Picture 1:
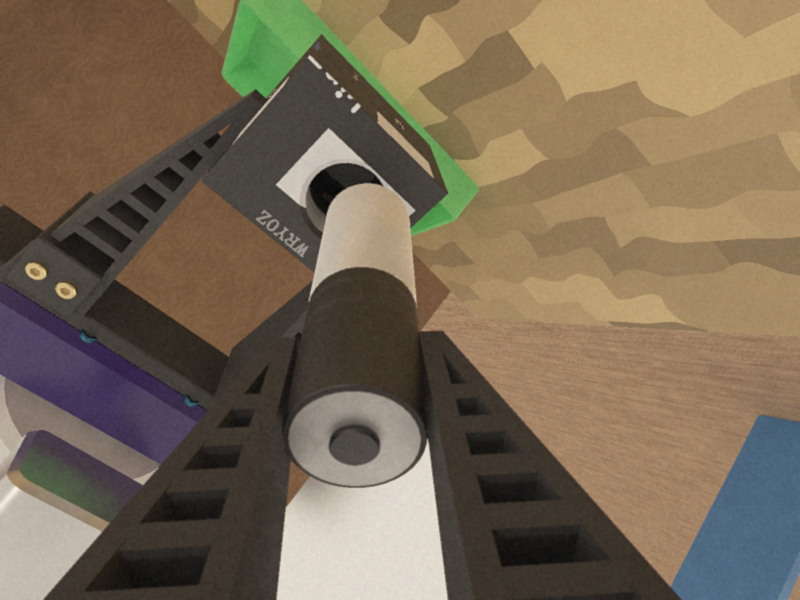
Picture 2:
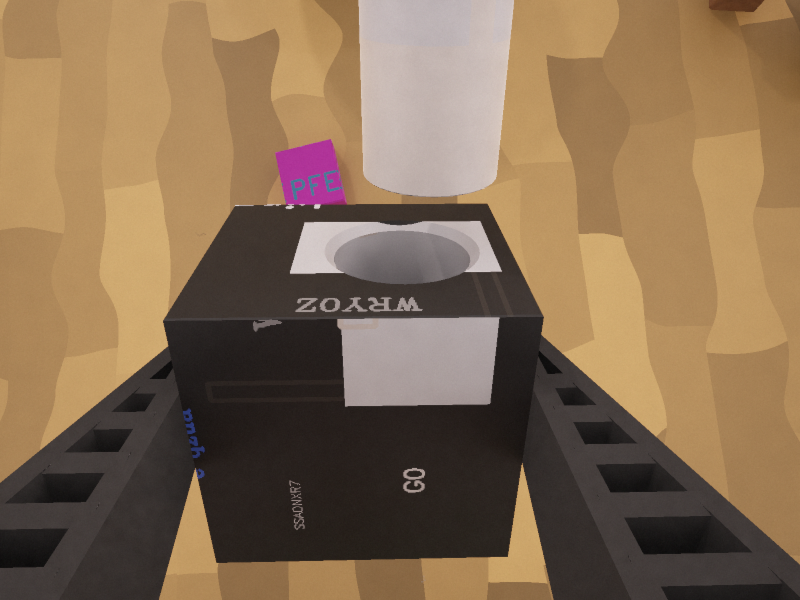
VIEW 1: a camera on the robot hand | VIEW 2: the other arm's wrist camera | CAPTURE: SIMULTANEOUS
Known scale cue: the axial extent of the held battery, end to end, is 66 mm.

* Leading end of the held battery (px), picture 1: [368, 222]
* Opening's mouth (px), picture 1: [346, 204]
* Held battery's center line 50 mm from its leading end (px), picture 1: [359, 365]
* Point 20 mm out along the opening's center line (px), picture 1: [344, 240]
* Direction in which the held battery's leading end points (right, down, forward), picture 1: [-0.01, -0.53, 0.85]
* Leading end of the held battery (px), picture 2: [429, 174]
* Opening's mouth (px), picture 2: [402, 248]
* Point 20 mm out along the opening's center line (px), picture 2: [403, 101]
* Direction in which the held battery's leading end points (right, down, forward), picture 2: [0.00, 0.85, 0.53]
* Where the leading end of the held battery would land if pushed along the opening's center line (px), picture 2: [427, 239]
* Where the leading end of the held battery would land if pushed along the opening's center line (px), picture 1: [367, 206]
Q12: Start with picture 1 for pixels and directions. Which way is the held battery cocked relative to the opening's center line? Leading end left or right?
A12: Right
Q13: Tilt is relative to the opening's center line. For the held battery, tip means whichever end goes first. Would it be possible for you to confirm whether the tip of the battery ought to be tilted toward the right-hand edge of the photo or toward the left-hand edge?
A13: It ought to be tilted toward the left-hand edge.
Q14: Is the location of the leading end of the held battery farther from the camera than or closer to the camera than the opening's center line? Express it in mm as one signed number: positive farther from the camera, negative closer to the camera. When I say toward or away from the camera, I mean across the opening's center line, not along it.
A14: 0.3
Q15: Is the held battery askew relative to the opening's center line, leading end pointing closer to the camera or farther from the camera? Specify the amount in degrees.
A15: Closer, 2°
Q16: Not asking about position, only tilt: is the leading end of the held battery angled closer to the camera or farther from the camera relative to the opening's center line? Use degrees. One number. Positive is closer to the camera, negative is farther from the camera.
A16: 2
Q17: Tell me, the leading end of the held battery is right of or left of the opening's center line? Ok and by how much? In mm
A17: Right, 5.0 mm
